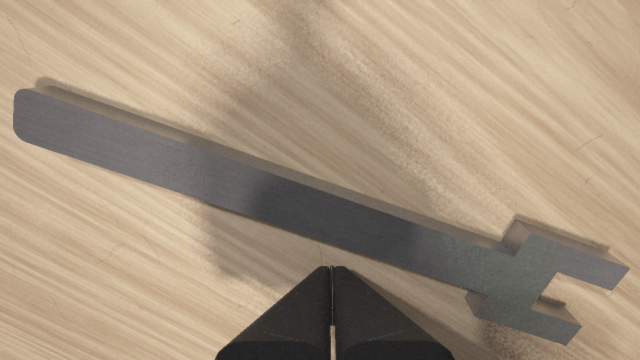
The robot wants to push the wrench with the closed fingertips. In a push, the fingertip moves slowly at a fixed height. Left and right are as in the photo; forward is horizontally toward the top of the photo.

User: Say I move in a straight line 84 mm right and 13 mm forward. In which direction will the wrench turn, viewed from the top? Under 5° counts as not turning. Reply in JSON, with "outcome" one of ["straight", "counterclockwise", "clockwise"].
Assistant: {"outcome": "counterclockwise"}

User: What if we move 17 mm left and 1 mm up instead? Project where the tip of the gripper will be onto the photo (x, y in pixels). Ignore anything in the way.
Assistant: (292, 282)
